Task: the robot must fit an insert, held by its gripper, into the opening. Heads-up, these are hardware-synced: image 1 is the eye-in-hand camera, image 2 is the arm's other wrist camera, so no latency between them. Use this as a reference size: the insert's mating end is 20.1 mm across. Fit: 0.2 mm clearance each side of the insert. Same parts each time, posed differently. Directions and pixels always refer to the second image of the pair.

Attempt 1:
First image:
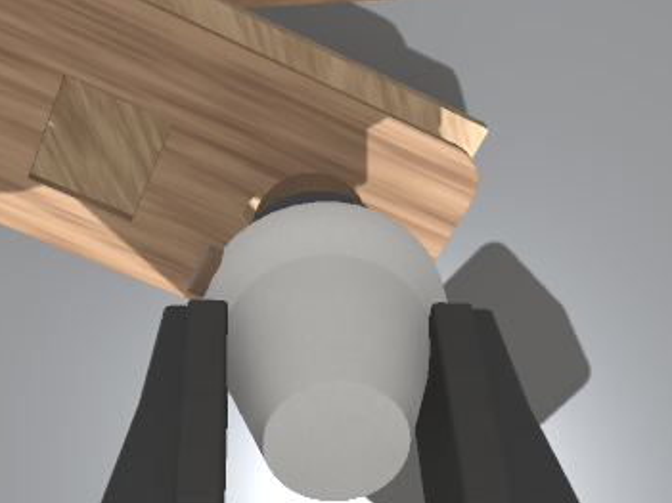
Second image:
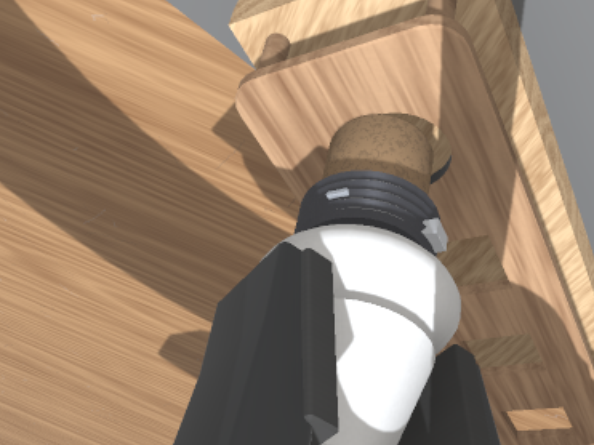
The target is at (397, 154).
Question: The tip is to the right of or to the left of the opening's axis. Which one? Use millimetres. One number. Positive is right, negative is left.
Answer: -3

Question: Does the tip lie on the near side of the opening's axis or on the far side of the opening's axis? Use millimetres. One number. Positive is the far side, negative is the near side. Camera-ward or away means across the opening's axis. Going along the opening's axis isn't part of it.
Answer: 0

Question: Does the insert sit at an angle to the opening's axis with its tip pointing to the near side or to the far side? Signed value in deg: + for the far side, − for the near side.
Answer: 0
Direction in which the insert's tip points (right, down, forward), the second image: [0.19, -0.85, 0.48]

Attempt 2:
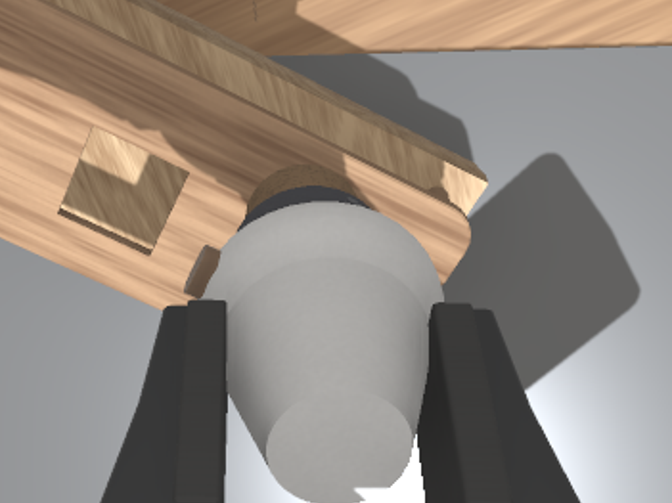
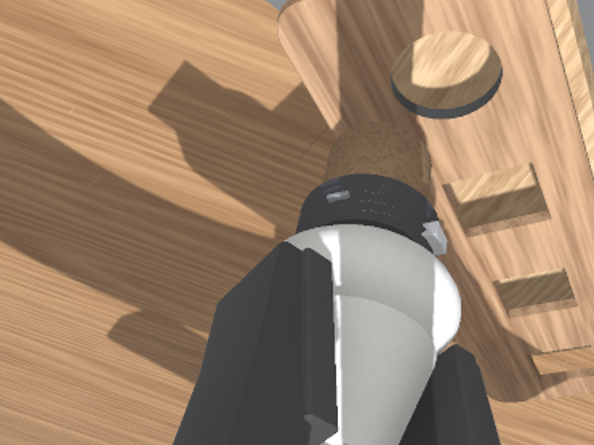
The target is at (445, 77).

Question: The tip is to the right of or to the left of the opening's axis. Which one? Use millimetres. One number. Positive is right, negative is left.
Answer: -12

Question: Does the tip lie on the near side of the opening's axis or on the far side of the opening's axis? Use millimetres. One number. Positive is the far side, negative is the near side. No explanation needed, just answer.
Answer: 12

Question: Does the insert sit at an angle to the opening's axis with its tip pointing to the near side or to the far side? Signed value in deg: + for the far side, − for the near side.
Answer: 4
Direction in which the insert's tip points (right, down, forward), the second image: [0.19, -0.83, 0.52]

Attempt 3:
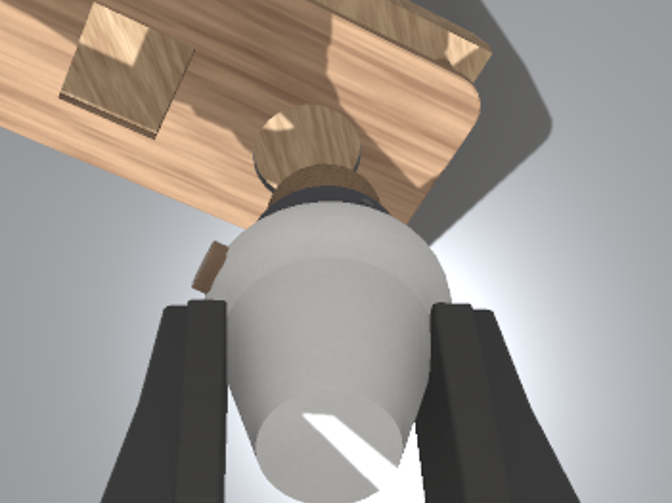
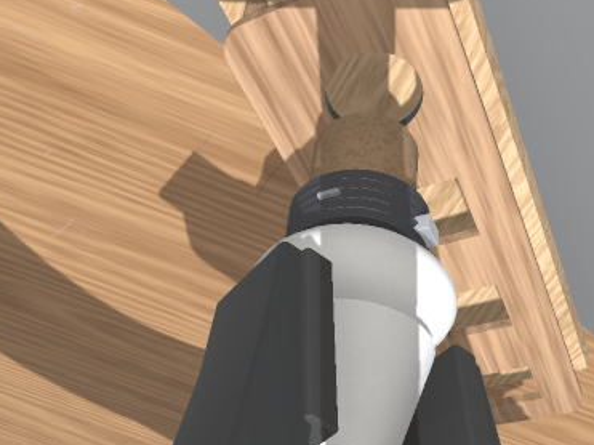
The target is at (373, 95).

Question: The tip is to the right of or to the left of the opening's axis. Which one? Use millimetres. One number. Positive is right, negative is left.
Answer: -1

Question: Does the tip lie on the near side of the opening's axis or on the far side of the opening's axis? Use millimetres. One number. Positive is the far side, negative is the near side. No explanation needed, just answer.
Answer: -2

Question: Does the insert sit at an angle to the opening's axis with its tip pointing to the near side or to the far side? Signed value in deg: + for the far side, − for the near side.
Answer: -6
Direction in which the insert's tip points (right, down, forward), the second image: [0.13, -0.86, 0.49]

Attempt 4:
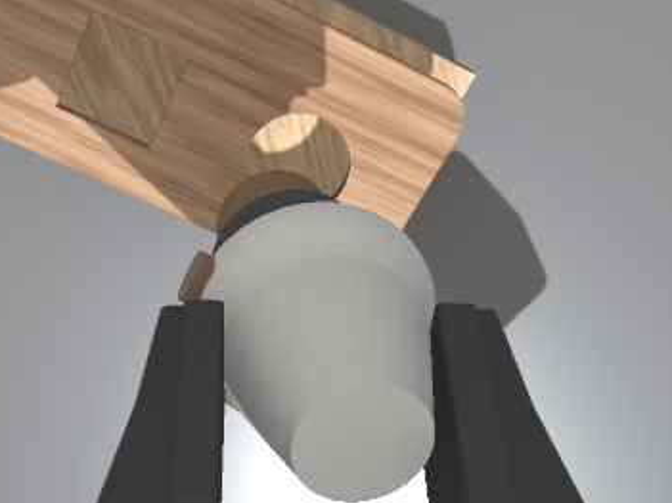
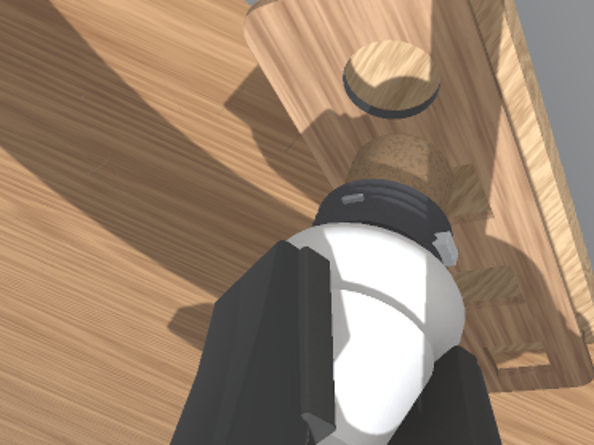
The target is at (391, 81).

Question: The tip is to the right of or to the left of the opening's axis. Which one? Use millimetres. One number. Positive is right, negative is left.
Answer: 5

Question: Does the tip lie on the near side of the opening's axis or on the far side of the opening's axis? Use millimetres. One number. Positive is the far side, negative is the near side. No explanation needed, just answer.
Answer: 1

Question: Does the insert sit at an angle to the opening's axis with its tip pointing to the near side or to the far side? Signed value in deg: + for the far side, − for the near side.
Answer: 6
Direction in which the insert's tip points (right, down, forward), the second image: [0.30, -0.78, 0.55]
